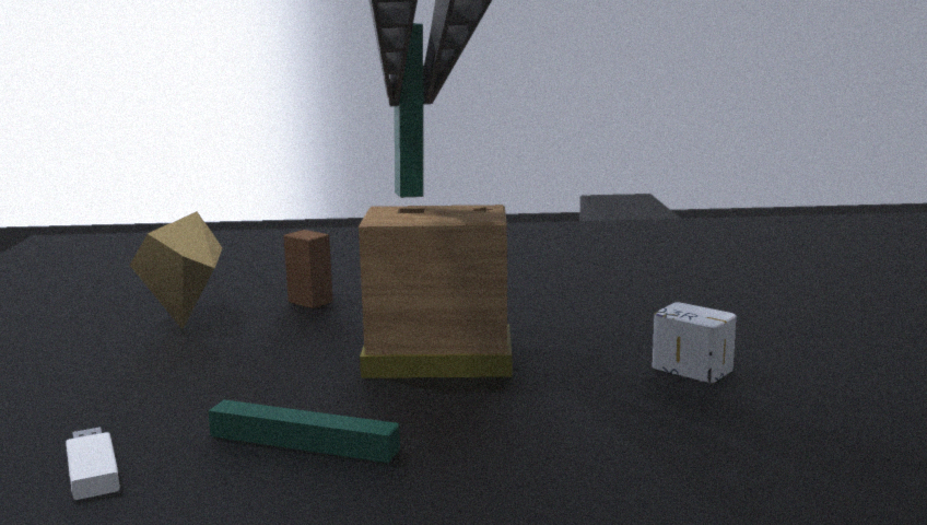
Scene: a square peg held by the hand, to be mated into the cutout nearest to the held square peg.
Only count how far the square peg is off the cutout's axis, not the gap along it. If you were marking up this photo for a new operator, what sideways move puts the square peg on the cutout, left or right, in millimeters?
Right, 1 mm
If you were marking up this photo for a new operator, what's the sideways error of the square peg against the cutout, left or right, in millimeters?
Left, 1 mm
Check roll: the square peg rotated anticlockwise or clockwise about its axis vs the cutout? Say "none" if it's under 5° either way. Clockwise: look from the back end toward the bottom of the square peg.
anticlockwise
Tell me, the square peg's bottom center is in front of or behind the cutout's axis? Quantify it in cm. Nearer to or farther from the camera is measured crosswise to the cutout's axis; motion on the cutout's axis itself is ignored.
Can't tell exactly from this view: somewhere between 0.4 cm in front and 0.9 cm behind. I'd look again from closer, or from another side.
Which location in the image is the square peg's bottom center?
(409, 195)
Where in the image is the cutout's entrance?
(411, 210)
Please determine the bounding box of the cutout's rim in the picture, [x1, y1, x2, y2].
[397, 207, 424, 213]
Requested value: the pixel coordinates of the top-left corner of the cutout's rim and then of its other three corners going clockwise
(400, 208), (424, 207), (423, 213), (397, 213)
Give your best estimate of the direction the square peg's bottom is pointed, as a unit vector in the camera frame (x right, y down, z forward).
[-0.01, 0.97, 0.23]
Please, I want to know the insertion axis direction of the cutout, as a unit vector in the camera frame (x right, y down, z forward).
[0.02, 0.96, 0.26]
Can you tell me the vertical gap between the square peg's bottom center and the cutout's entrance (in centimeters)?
0.8 cm
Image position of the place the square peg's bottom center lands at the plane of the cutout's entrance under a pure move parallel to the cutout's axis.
(409, 210)
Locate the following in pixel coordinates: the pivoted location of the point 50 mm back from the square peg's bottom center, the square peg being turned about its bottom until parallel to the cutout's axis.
(406, 101)
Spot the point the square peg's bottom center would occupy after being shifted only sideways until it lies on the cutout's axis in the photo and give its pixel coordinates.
(411, 195)
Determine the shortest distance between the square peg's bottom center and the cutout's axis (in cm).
0.1 cm
